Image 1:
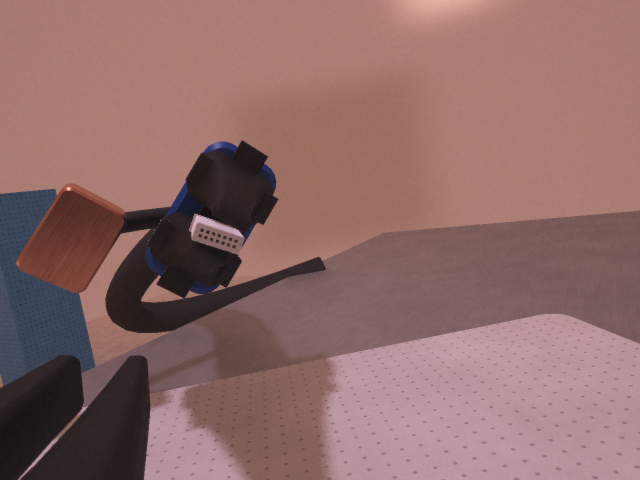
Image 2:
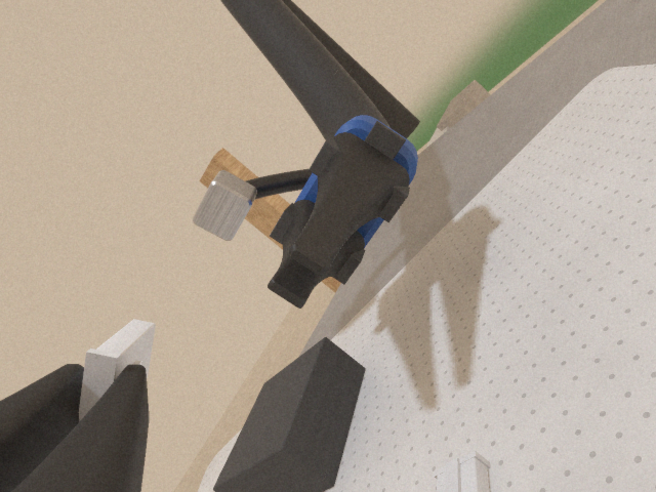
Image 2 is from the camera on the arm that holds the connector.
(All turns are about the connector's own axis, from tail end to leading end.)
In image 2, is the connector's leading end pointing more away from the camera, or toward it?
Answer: away
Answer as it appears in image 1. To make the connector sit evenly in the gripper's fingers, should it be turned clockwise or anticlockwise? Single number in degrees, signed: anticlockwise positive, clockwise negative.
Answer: -11
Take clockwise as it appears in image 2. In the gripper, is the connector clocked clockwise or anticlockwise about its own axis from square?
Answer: clockwise
